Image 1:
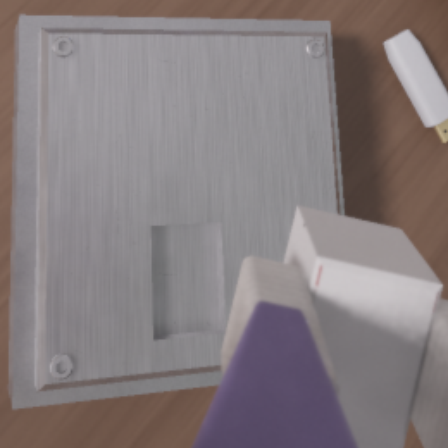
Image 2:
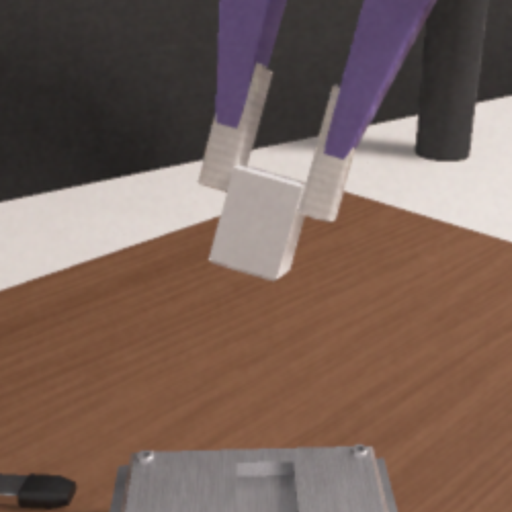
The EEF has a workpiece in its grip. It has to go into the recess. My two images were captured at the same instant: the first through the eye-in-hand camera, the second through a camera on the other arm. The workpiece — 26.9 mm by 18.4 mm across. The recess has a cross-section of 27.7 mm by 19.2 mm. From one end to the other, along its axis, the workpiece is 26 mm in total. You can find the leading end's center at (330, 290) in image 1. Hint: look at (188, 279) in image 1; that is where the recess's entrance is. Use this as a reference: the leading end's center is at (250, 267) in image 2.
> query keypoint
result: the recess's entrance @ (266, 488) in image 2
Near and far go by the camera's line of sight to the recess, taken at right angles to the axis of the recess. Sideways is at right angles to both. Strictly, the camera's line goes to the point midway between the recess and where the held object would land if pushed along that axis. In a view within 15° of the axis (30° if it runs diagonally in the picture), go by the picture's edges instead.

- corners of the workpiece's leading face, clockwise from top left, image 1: (300, 209), (394, 231), (360, 371), (266, 350)
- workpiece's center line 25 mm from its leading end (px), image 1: (357, 360)
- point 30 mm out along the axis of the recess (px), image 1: (221, 292)
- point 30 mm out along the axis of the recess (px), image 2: (266, 409)
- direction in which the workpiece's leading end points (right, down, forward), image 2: [-0.27, 0.95, 0.15]
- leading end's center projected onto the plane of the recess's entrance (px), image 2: (251, 498)
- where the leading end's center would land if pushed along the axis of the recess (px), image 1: (205, 257)
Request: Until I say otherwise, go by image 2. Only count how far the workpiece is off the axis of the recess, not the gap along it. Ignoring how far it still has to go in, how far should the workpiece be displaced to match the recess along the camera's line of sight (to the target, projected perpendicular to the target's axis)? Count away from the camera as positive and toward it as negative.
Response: +5 mm
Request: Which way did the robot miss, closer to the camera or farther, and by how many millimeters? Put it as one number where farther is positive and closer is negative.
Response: -5 mm
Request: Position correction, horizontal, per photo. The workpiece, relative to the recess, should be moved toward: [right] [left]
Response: Right
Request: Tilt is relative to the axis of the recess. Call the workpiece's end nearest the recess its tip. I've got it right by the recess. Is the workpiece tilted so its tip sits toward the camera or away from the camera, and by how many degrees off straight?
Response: Tip toward the camera, 16.1°
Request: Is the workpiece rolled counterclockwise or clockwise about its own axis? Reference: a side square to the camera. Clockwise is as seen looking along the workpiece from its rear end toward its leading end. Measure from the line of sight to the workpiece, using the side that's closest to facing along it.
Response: clockwise
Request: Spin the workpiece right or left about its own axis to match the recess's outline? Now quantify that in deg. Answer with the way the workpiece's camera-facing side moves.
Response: right, 13.3°
